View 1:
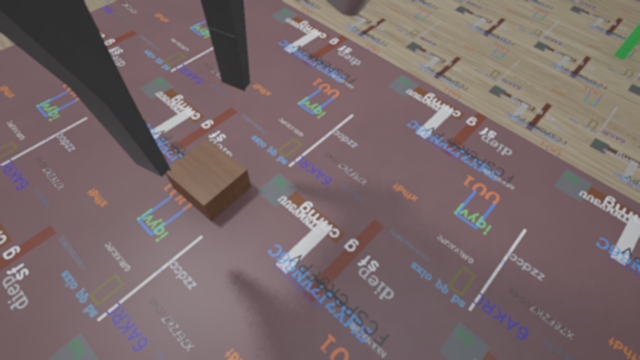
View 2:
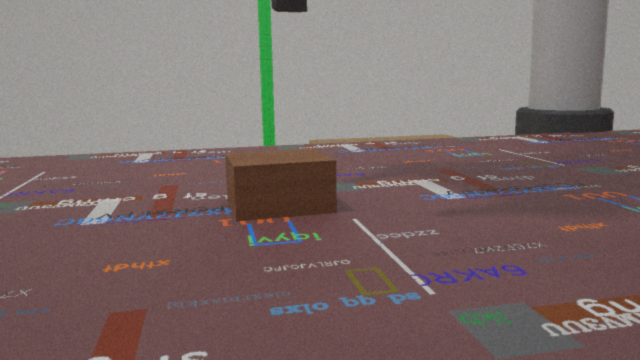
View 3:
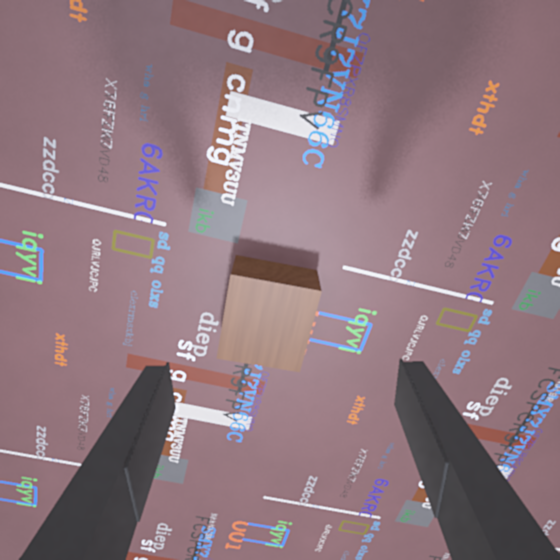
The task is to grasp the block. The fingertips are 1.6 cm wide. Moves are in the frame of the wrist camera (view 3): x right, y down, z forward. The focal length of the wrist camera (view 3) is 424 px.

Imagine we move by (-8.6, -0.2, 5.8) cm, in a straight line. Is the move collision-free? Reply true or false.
true

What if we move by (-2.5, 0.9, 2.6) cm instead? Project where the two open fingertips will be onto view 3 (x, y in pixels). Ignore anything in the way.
(117, 391) and (298, 389)

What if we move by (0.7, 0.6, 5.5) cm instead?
(223, 365) and (374, 363)

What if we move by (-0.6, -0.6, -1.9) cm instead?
(124, 379) and (391, 374)

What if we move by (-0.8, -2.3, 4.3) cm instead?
(181, 295) and (344, 292)

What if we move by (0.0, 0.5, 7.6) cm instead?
(215, 354) and (350, 352)

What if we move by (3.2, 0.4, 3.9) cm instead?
(287, 370) and (454, 367)

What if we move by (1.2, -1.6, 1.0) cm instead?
(220, 324) and (425, 321)

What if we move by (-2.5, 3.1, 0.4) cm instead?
(88, 492) and (304, 489)
